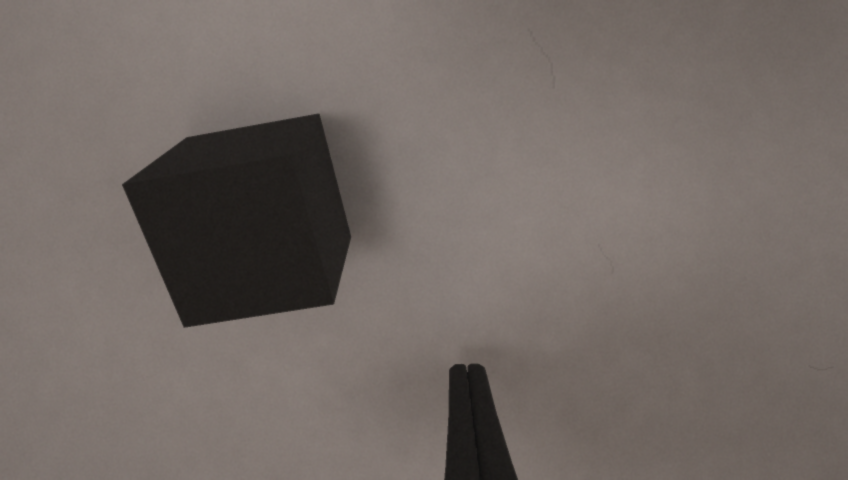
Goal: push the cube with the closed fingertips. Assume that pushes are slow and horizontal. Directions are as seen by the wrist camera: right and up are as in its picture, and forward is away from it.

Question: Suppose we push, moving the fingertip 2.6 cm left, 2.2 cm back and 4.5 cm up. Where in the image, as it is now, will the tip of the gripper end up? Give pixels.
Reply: (332, 146)

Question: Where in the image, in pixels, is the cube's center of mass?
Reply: (255, 214)

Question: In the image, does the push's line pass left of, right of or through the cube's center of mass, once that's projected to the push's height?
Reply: Right of it

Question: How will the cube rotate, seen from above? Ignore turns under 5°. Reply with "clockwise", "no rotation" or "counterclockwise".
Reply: counterclockwise
